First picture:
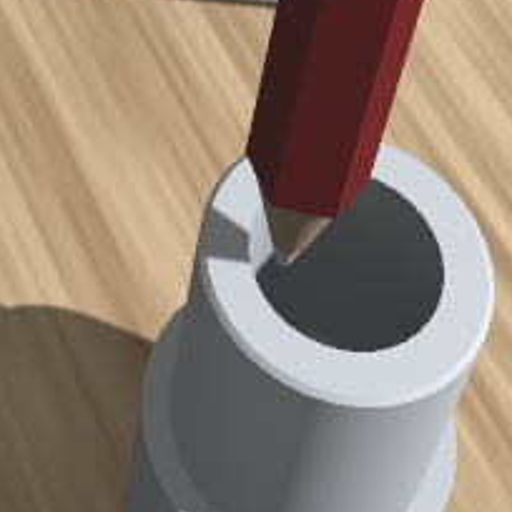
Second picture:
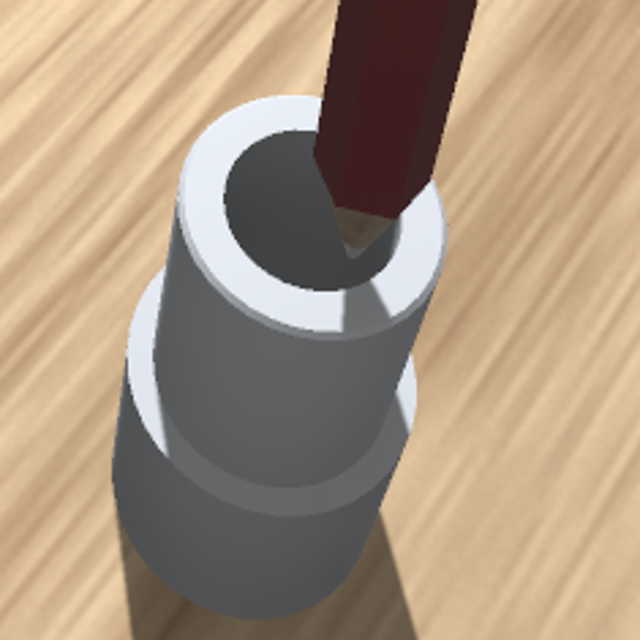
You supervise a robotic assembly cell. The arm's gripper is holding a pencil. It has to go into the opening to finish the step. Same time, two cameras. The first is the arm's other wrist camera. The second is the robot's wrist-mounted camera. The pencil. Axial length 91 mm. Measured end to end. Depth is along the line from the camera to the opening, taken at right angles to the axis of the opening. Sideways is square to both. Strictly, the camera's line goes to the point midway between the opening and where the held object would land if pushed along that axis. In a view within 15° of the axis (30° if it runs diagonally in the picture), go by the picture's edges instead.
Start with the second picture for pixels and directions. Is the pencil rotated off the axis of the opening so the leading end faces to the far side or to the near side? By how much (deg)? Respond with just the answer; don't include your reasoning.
far side, 1 degree

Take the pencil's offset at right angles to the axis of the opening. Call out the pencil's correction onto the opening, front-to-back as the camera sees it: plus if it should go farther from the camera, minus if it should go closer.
+2.3 mm

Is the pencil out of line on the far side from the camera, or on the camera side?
On the camera side, 2.3 mm.
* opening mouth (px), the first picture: (345, 257)
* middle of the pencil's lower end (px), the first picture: (282, 261)
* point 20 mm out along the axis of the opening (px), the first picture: (399, 81)
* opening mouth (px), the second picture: (312, 207)
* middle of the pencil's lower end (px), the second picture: (352, 253)
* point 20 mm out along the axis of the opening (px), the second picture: (357, 36)
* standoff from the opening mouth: 0.2 mm
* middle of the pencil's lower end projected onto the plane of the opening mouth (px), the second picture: (352, 254)
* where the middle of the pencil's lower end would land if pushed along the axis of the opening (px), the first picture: (282, 262)
